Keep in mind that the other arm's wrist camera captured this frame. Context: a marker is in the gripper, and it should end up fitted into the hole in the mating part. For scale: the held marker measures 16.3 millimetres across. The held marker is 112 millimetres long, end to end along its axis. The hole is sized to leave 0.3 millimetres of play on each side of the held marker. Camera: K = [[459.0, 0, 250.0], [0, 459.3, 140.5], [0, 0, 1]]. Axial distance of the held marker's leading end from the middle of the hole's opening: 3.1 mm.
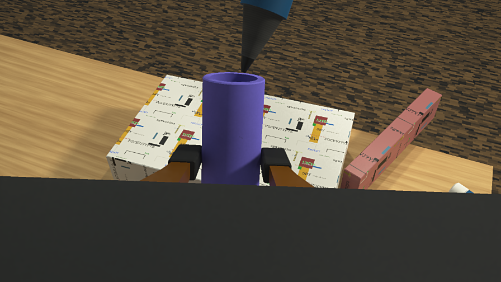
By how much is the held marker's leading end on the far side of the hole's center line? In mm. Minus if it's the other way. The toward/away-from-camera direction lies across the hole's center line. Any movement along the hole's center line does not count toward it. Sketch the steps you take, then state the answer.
Leading end at x=243, y=72, hole at x=233, y=77
Gap along the axis ≈ 3.1 mm
Pushed straight in, it lands at x=242, y=81
Its miss has a component of 3.6 px closer to the camera
Scale that way ≈ 0.53 px/mm
Offset = 3.6 / 0.53 = 6.8 mm
So: -6.8

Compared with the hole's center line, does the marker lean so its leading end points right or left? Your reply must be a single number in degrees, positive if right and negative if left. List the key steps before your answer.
Leading end at x=243, y=72
20 mm back along its center line: x=262, y=14
If it were straight, that would be at x=245, y=10
The difference has a component of 17.2 px right
At about 3.05 px/mm, that's 17.2 / 3.05 = 5.6 mm
Its tail end leans asin(5.6 / 20) = 16° that way, so its leading end points left
So: -16

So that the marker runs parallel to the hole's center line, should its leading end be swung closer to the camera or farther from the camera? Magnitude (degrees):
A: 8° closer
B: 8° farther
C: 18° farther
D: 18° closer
B
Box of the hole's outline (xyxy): [210, 73, 257, 82]
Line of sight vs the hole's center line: 80°
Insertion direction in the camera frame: [-0.05, 0.95, 0.31]
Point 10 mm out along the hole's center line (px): x=234, y=48
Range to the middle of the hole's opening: 16.4 cm
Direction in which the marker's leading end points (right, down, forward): [-0.32, 0.93, 0.16]
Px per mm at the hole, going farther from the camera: 0.5
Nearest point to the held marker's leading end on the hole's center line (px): x=234, y=68
